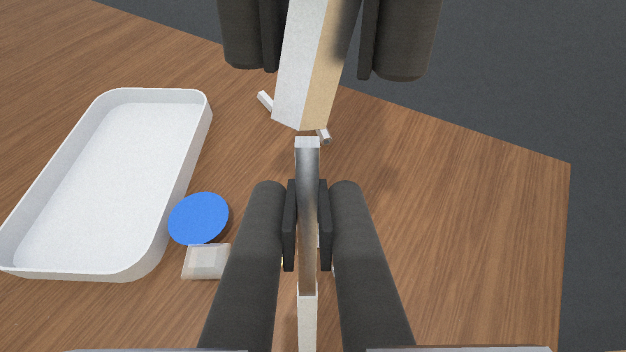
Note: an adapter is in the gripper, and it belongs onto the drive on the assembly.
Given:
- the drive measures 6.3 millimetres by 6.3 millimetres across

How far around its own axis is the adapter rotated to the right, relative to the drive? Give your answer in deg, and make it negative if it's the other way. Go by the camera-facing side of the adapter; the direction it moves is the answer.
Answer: 2

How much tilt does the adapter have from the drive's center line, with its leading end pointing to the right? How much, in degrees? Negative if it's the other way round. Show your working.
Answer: Leading end at (298, 117)
20 mm back along its center line: (317, 28)
If it were straight, that would be at (296, 25)
The difference has a component of 21.3 px to the right
At about 4.91 px/mm, that's 21.3 / 4.91 = 4.3 mm
Its tail end leans asin(4.3 / 20) = 12° that way, so its leading end points to the left
Answer: -12

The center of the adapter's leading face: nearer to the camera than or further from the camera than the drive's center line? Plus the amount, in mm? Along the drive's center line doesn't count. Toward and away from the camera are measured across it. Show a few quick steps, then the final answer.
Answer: Leading end at (298, 117), drive at (307, 141)
Gap along the axis ≈ 6.0 mm
Pushed straight on, it lands at (298, 140)
Its miss has a component of 1.5 px further from the camera
Scale that way ≈ 1.8 px/mm
Offset = 1.5 / 1.8 = 0.8 mm
Answer: 0.8 mm further

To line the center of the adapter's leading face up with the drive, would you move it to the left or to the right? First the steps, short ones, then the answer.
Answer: Leading end at (298, 117), drive at (307, 141)
Gap along the axis ≈ 6.0 mm
Pushed straight on, it lands at (298, 140)
Its miss has a component of 8.6 px to the left
Scale that way ≈ 3.94 px/mm
Offset = 8.6 / 3.94 = 2.2 mm
Answer: right

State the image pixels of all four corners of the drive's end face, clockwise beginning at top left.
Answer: (295, 136), (319, 136), (320, 147), (294, 147)

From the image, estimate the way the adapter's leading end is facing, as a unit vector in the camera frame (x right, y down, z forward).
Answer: [-0.23, 0.80, 0.56]

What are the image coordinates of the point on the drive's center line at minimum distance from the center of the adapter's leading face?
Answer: (307, 119)

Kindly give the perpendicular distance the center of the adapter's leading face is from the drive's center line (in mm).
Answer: 2.3
